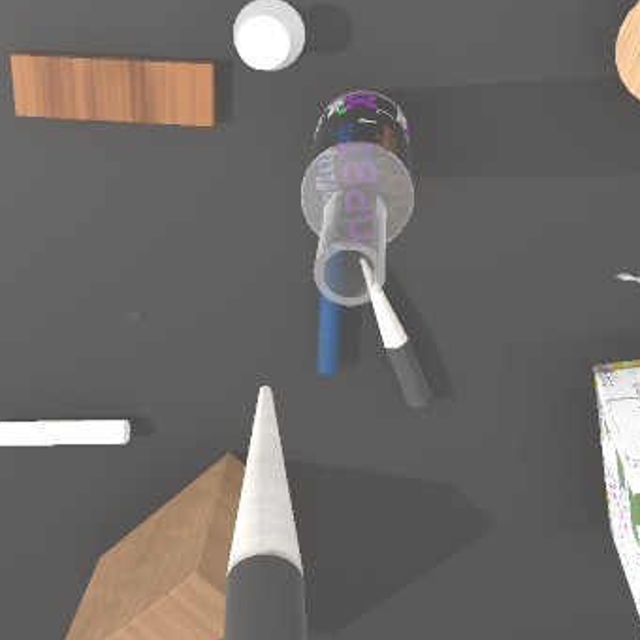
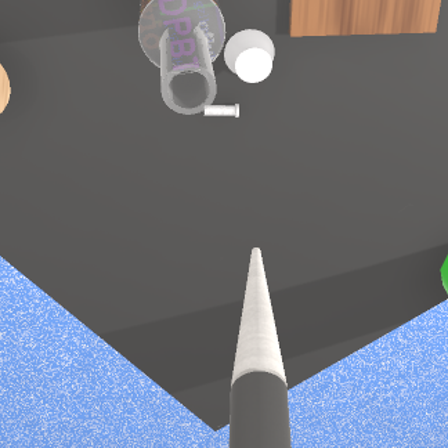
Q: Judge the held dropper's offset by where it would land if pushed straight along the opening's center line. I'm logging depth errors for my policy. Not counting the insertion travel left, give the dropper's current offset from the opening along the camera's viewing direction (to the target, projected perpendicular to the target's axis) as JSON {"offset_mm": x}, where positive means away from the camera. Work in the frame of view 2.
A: {"offset_mm": 14.1}
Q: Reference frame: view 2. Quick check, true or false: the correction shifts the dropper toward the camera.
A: True
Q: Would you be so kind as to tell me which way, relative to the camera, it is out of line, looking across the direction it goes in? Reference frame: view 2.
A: Away from the camera
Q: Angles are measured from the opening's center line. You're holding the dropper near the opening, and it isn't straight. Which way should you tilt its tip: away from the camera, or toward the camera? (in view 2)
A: toward
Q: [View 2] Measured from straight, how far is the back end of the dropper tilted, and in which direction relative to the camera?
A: 4°, toward the camera
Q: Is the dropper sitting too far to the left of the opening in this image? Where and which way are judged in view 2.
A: No
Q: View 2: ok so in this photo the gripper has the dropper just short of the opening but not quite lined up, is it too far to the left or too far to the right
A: too far to the right
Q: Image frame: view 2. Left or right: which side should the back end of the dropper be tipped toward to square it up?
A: Right
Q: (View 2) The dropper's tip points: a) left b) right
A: b
